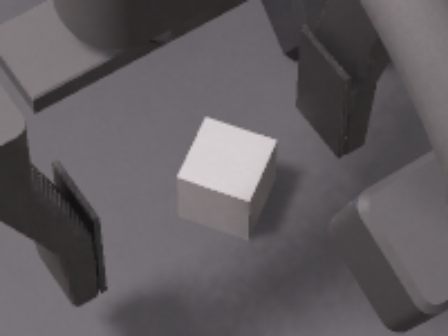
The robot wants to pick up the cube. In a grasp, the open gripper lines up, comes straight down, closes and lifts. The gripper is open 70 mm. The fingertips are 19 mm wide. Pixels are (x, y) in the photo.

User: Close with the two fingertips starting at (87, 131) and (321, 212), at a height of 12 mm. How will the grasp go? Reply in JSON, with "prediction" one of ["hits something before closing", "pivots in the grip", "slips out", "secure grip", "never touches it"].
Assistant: {"prediction": "secure grip"}
